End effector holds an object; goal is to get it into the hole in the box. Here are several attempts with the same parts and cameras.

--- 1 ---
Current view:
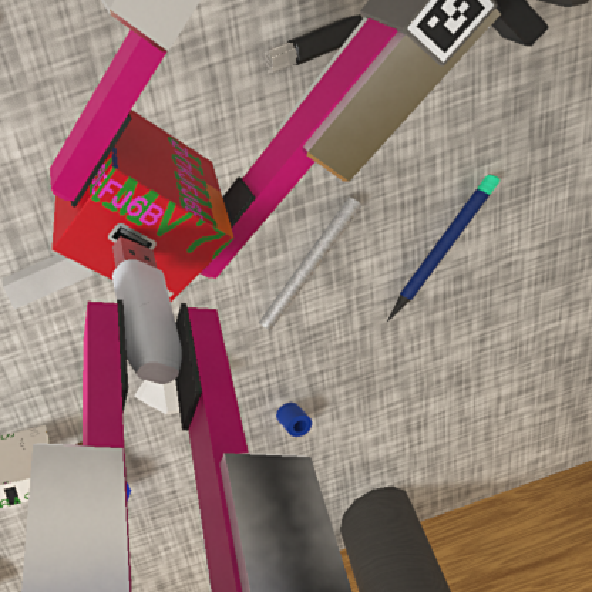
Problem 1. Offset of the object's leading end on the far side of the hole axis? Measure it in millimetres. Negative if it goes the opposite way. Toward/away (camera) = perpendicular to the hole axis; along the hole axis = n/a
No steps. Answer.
0.0
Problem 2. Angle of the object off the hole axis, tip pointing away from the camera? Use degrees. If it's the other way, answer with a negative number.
-3
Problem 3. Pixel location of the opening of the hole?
(132,240)

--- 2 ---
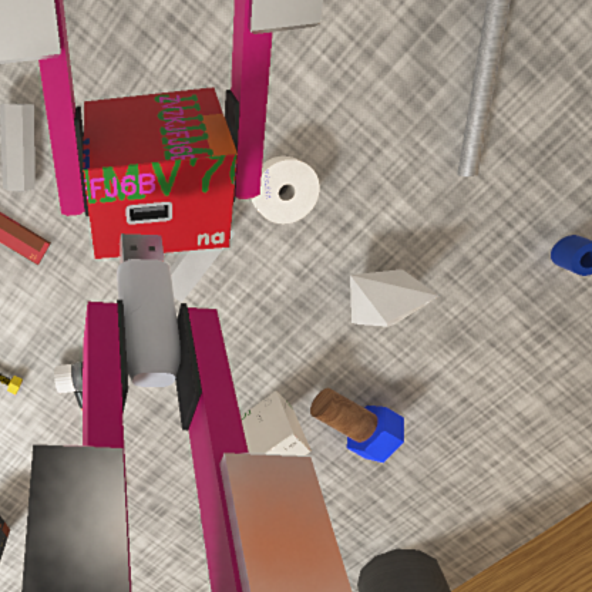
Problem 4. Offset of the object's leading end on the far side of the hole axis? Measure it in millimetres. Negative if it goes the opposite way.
-1.8
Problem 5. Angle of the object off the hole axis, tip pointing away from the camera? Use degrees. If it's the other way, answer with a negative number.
-10
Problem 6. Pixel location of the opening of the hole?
(149,213)

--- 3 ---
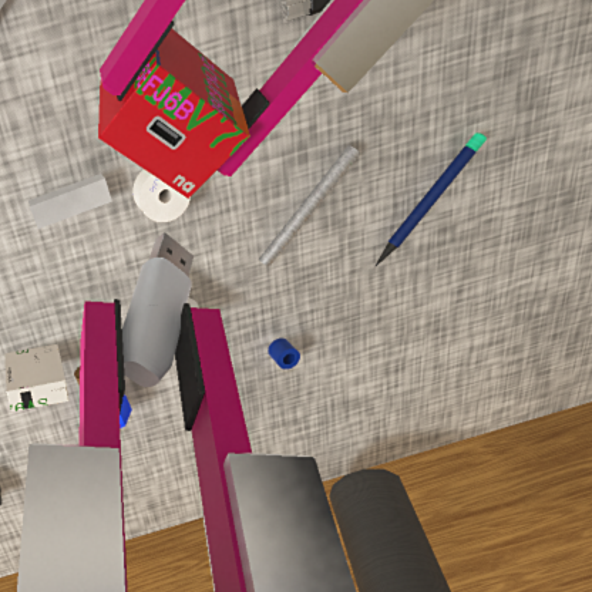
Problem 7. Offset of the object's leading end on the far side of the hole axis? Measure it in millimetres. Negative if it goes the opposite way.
1.0
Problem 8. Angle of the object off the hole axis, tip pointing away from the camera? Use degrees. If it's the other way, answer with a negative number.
0
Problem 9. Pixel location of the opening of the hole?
(165,133)

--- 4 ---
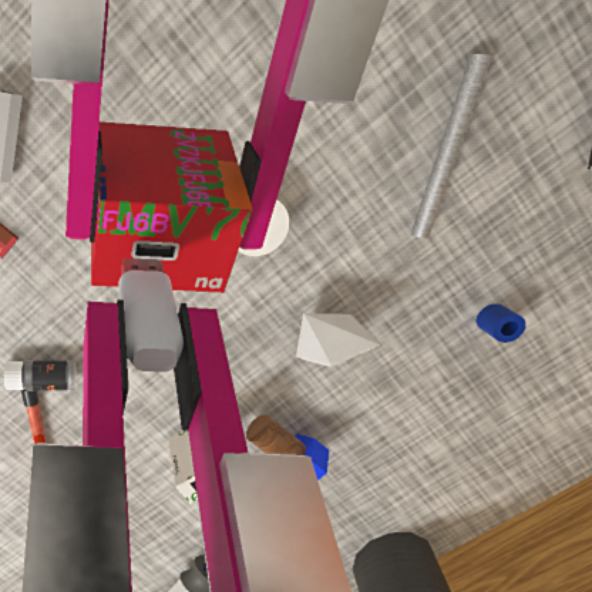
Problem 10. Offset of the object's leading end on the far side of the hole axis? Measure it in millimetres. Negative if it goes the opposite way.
0.4
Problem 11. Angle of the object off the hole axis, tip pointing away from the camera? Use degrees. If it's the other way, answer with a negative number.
11
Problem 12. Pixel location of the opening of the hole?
(155,250)

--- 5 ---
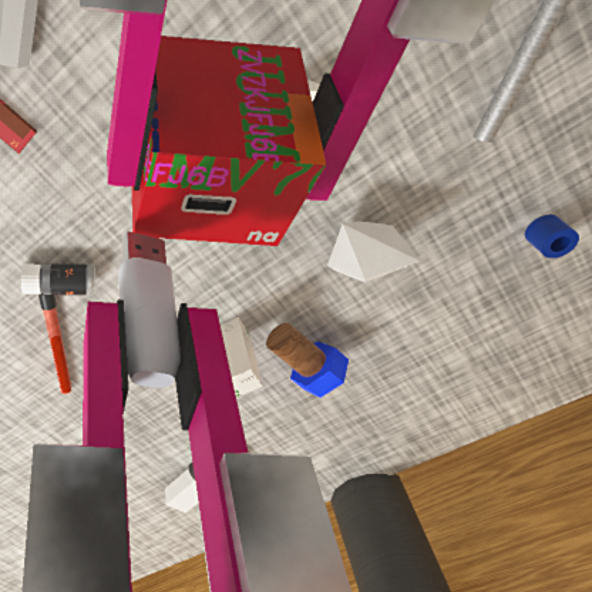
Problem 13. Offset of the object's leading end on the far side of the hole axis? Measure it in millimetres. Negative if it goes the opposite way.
9.3
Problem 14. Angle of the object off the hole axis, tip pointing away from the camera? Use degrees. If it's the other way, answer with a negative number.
6
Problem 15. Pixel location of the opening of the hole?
(208,204)

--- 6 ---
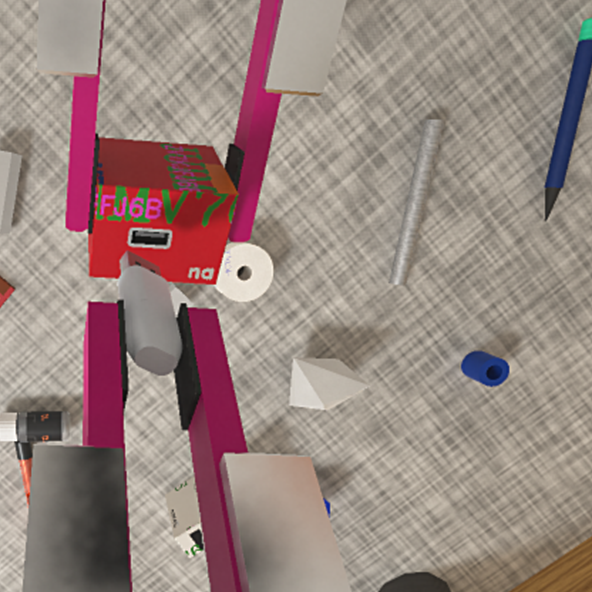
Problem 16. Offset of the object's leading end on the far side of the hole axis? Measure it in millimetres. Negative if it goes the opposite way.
-1.4
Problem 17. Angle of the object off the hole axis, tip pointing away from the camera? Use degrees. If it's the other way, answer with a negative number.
0
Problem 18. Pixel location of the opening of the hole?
(149,238)

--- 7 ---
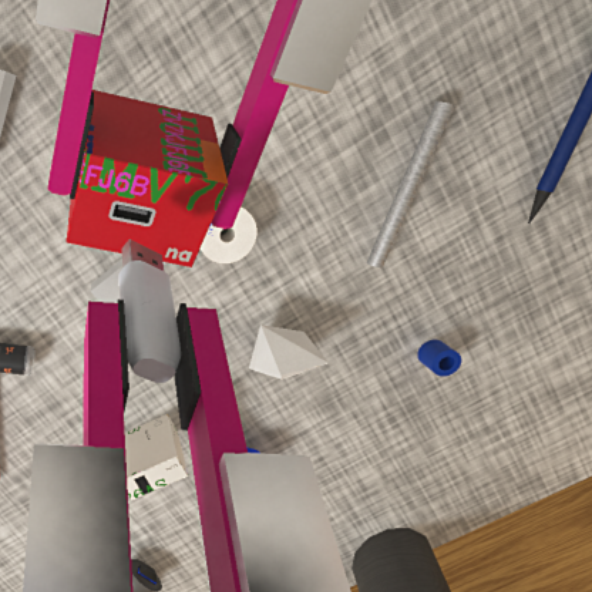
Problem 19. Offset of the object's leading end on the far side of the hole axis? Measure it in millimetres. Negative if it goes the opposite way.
1.0
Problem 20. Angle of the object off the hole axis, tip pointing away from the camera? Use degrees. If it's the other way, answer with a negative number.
-1
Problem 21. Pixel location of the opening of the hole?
(132,213)

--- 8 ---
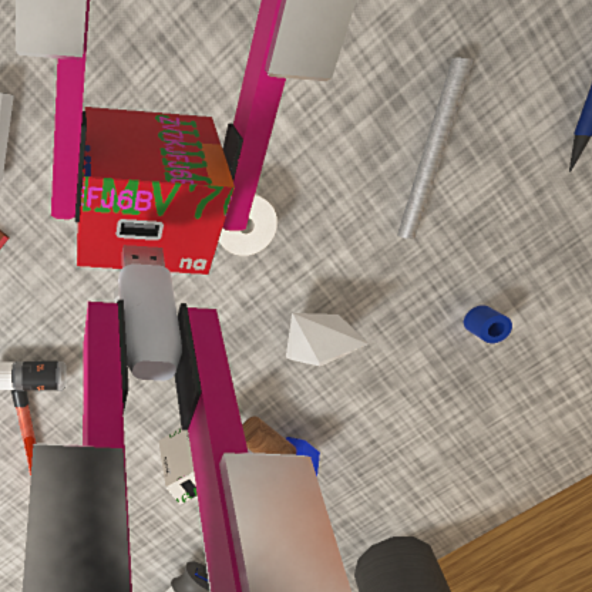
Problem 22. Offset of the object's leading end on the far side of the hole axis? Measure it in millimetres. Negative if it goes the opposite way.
0.0
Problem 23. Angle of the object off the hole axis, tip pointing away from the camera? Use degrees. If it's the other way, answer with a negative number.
0
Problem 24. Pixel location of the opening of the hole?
(139,229)
